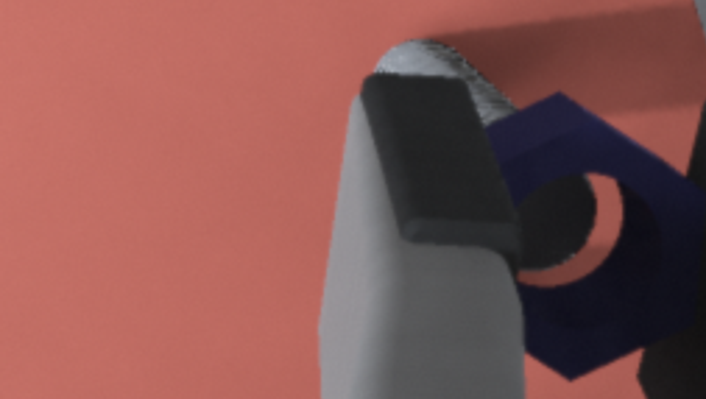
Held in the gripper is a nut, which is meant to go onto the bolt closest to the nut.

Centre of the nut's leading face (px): (547, 213)
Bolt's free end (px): (532, 210)
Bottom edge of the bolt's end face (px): (530, 273)
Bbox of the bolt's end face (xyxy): [467, 147, 598, 273]
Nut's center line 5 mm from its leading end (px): (567, 235)
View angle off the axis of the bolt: 23 deg
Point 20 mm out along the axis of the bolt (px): (621, 308)
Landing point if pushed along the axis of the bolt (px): (542, 208)
